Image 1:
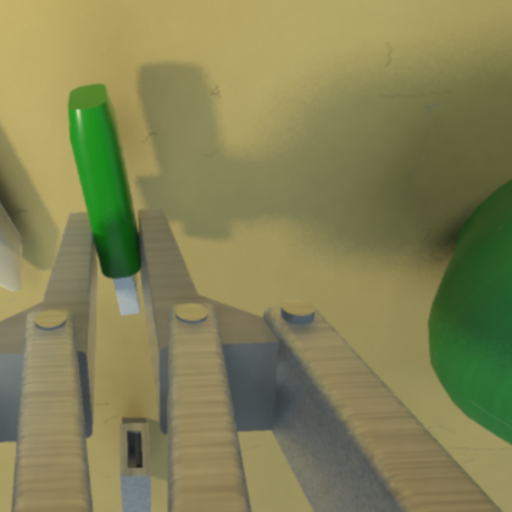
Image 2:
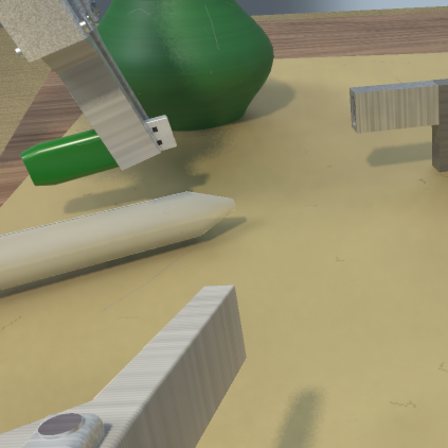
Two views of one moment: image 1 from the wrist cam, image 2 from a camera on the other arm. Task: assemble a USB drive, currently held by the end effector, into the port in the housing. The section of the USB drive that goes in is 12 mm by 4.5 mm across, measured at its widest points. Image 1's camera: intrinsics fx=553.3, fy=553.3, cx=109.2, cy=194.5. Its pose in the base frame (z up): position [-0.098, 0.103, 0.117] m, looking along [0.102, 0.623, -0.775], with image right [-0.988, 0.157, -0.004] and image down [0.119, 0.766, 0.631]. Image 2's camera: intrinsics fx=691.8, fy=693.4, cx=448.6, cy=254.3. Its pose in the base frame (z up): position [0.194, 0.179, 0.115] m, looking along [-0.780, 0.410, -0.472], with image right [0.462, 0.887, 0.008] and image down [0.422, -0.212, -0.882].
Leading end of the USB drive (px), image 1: (129, 297)
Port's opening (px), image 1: (134, 448)
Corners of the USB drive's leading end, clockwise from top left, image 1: (119, 282), (137, 279), (140, 313), (121, 316)
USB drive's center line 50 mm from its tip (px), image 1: (88, 101)
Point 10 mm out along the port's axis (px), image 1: (134, 432)
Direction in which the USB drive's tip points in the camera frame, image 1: [0.18, 0.84, 0.51]
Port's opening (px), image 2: (353, 110)
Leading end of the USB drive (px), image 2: (171, 130)
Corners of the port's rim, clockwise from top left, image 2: (351, 94), (353, 97), (355, 126), (352, 123)
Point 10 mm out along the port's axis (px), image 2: (329, 112)
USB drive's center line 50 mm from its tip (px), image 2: (31, 168)
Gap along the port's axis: 72.4 mm
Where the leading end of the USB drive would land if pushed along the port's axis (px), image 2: (353, 112)
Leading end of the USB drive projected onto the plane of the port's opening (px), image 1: (134, 446)
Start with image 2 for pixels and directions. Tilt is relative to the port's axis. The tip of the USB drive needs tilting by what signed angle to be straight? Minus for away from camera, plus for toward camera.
+5.2°
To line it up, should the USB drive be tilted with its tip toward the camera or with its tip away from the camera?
Tilt it 5.2° with its tip toward the camera.
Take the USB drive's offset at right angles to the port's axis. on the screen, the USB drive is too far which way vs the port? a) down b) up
a
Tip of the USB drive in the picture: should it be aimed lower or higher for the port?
lower
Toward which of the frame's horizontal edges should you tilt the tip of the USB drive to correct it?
Toward the bottom edge
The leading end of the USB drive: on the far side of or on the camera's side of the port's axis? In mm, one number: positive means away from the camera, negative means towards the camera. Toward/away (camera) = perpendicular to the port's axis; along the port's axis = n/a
0.2
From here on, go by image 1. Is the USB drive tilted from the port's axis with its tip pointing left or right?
Right
